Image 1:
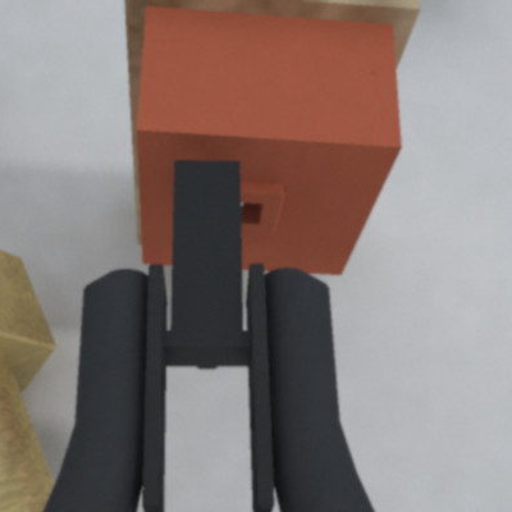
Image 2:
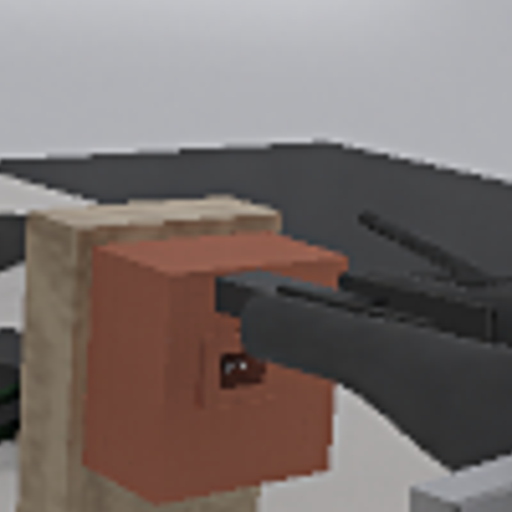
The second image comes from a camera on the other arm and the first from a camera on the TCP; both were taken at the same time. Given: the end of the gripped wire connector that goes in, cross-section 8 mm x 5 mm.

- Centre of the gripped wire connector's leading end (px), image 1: [207, 171]
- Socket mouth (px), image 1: [231, 212]
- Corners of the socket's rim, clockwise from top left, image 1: [203, 200], [263, 204], [259, 224], [201, 221]
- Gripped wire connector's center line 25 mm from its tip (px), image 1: [207, 354]
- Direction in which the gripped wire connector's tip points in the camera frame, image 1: [0.00, -0.92, 0.40]
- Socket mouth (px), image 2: [243, 369]
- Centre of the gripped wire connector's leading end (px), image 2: [236, 290]
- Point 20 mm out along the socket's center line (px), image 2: [332, 406]
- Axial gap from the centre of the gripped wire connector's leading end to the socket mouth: 2 mm
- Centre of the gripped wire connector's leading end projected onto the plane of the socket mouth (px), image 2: [226, 286]
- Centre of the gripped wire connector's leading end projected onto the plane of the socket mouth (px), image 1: [207, 155]
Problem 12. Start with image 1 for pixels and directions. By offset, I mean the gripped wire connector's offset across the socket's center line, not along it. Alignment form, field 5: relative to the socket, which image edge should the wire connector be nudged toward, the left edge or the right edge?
Right edge
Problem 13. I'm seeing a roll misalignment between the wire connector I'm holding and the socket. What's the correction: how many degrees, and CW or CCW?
3° CW
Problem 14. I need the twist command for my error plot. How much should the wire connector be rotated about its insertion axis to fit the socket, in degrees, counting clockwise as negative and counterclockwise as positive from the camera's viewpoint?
-3°
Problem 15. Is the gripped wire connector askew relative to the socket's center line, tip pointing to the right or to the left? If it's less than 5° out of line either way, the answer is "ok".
ok
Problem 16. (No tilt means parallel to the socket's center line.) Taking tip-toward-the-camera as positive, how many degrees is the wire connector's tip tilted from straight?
-3 degrees
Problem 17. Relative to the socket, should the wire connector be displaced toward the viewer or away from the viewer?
Away from the viewer
